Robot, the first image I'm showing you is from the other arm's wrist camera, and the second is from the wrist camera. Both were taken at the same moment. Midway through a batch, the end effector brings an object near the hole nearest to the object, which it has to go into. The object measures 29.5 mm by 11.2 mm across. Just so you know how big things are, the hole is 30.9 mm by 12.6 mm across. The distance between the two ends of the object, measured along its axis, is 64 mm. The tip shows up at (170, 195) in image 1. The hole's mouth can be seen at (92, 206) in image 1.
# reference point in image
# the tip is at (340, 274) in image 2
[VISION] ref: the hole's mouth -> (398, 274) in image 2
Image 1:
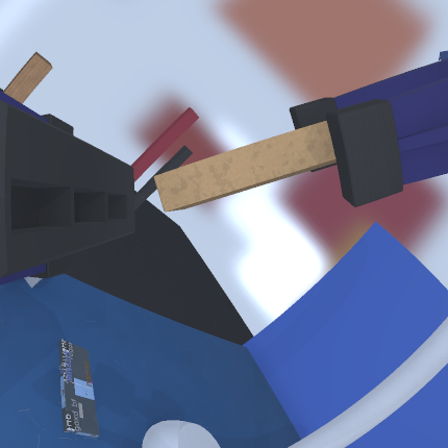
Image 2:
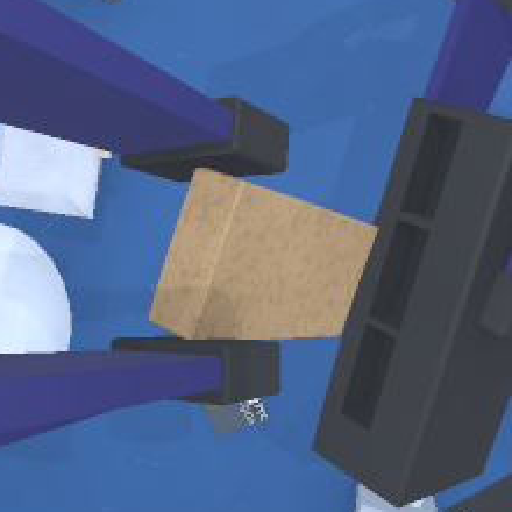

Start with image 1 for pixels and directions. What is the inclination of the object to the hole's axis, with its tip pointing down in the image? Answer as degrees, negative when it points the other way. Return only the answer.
+16

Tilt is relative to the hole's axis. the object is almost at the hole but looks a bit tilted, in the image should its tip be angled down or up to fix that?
its tip should be angled up.

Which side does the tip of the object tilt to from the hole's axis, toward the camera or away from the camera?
away

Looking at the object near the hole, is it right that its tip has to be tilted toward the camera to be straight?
Yes

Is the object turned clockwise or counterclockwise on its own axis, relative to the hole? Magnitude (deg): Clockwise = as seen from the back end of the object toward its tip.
0 degrees

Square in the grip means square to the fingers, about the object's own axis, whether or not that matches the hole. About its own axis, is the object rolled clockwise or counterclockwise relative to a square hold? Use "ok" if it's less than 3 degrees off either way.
clockwise
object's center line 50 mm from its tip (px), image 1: (308, 151)
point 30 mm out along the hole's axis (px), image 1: (173, 205)
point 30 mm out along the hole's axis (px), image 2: (328, 269)
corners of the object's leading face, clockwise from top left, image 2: (341, 214), (378, 227), (340, 335), (304, 319)
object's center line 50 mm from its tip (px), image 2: (234, 258)
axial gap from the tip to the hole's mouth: 28.8 mm
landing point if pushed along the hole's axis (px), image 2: (406, 278)
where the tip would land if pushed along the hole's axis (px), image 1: (92, 197)

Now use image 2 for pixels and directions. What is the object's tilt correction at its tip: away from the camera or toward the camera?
The tip needs 18° toward the camera.
